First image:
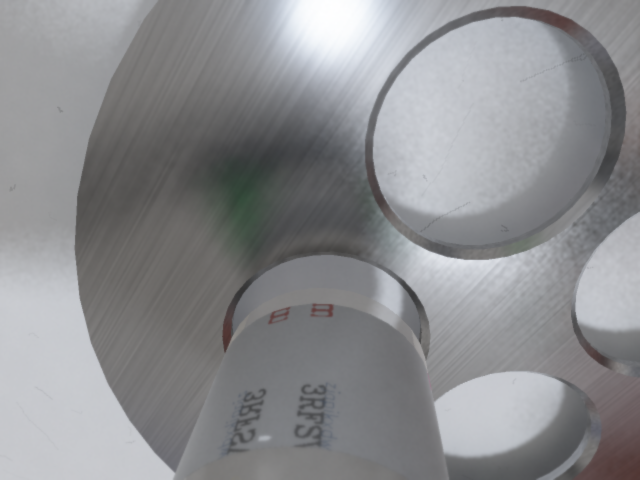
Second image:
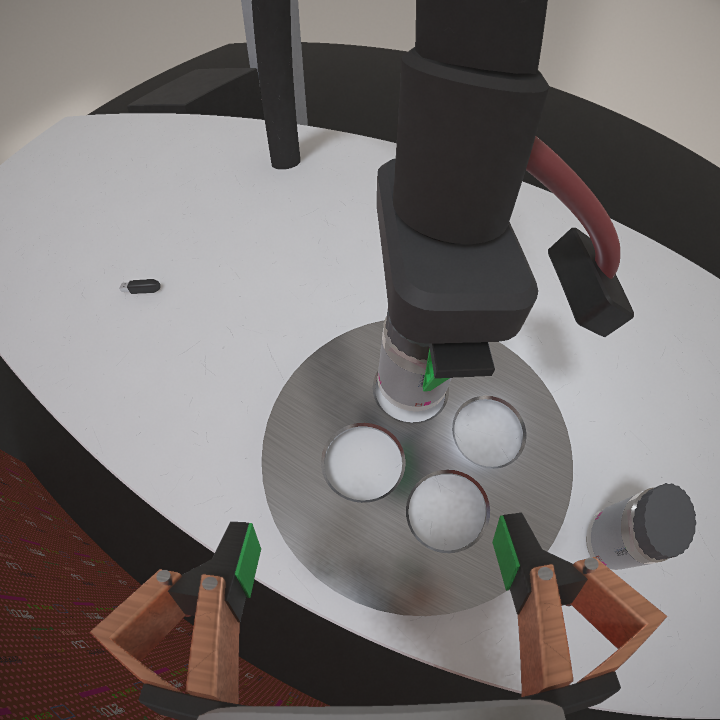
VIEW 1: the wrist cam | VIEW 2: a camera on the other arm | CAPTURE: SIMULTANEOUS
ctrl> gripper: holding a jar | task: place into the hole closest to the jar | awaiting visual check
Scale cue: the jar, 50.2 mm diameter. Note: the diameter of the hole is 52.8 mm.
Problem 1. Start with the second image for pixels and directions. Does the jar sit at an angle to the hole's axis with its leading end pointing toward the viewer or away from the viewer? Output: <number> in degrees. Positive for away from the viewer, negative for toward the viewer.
-4

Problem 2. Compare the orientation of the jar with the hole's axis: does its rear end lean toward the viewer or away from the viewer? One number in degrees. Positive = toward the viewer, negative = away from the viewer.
-4

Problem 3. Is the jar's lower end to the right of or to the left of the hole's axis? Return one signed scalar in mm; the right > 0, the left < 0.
-0.2

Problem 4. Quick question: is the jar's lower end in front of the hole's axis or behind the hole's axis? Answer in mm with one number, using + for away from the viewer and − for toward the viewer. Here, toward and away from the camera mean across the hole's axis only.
-0.1

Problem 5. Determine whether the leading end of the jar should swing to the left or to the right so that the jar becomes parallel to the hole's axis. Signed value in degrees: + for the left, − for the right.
-1

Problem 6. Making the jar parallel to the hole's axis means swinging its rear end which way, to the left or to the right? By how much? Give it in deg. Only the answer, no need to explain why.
left, 1°

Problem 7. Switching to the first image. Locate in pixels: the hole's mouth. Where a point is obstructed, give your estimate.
(325, 343)

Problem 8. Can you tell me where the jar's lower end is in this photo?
(325, 369)

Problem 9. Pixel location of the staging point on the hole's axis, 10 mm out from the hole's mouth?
(325, 368)

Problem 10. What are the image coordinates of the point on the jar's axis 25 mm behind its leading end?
(317, 449)

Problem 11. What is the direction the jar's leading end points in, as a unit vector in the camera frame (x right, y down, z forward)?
[0.08, -0.41, 0.91]

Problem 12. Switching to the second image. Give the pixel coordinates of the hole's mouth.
(411, 388)

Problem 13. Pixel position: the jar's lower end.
(412, 381)

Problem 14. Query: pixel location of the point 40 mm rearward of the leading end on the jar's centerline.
(421, 347)

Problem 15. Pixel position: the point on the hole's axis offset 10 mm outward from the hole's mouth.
(412, 381)

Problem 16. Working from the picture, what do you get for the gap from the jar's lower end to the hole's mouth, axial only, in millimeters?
10.2 mm

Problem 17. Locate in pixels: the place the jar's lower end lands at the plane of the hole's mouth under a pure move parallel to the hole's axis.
(410, 388)

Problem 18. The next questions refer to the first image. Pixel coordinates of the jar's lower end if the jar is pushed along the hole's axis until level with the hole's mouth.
(326, 344)

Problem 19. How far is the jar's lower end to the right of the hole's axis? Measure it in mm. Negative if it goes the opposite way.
0.1
